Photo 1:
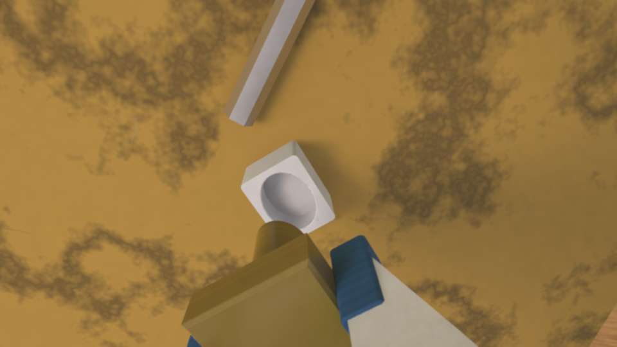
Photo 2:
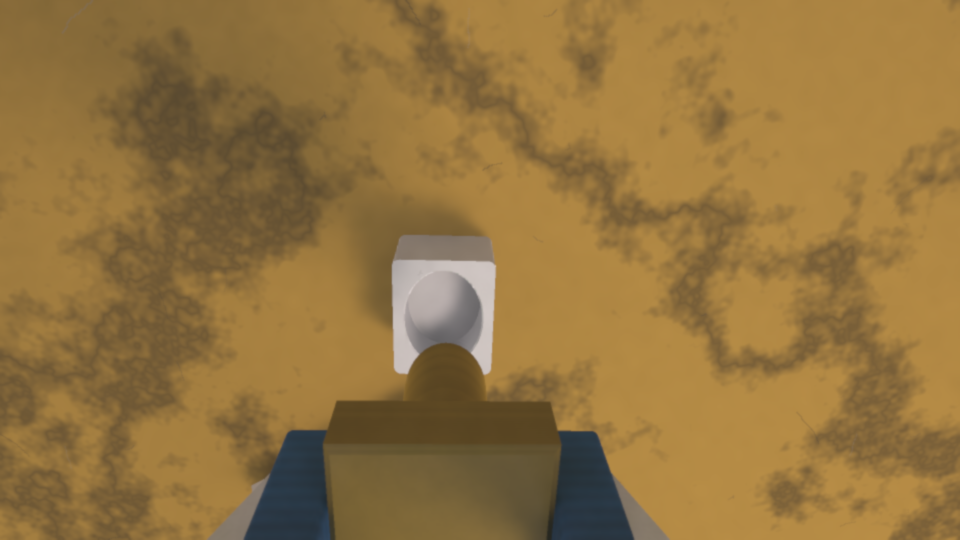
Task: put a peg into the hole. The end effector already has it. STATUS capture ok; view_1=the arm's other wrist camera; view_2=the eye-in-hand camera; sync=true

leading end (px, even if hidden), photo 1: [285, 249]
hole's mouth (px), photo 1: [288, 202]
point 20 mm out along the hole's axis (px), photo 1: [288, 227]
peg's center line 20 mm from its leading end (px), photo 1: [284, 291]
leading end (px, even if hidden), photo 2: [445, 391]
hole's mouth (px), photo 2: [443, 319]
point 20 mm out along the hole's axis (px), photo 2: [441, 360]
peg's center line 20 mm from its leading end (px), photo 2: [443, 456]
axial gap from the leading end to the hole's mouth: 32.4 mm
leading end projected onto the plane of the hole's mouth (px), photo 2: [448, 319]
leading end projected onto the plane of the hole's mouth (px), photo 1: [286, 204]
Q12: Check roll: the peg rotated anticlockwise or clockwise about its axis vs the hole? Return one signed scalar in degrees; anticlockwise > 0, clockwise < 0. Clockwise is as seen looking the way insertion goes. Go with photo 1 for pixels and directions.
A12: 0
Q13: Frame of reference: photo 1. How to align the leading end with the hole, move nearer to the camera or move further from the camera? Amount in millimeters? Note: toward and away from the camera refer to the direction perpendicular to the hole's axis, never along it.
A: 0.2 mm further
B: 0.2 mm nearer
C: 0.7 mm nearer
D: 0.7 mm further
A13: C
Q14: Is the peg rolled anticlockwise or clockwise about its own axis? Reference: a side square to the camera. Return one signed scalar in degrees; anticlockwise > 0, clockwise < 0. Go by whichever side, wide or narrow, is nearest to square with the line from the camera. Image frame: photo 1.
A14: 33
